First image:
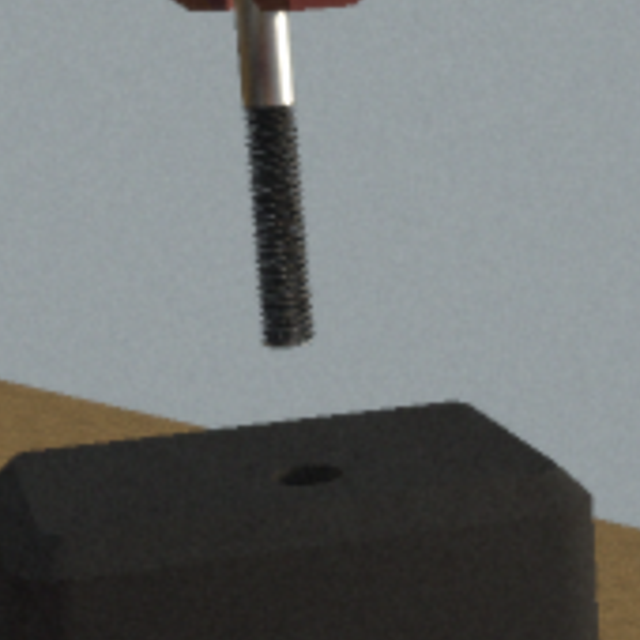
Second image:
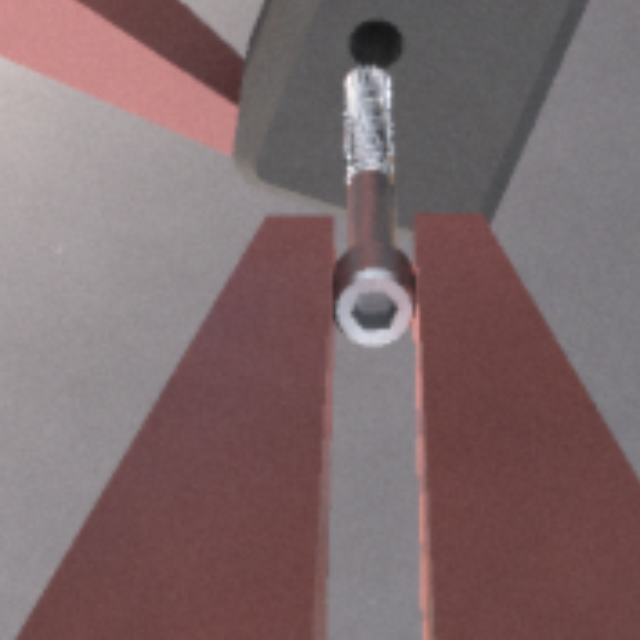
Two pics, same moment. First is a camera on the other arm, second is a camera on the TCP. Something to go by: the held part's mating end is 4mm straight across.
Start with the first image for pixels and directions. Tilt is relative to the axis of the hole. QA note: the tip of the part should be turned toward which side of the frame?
Left
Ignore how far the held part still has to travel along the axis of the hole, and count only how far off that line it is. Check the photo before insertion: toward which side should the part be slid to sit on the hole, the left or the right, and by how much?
The right, 0.8 mm
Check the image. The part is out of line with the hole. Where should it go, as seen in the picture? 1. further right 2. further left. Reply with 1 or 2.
1
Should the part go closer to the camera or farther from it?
Farther
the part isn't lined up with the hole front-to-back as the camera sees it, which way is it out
forward, toward the camera
